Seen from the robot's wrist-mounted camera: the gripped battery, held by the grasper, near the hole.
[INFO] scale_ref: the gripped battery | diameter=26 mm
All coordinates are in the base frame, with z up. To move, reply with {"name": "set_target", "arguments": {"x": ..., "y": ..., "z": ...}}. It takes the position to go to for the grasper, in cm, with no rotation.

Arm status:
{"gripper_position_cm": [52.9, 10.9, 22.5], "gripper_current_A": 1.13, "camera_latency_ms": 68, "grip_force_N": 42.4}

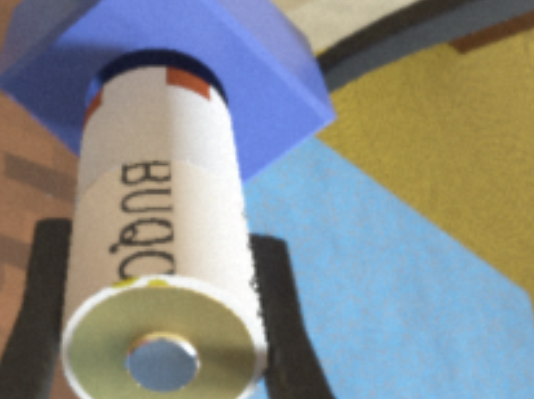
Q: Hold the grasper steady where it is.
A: {"name": "set_target", "arguments": {"x": 52.9, "y": 10.9, "z": 22.5}}
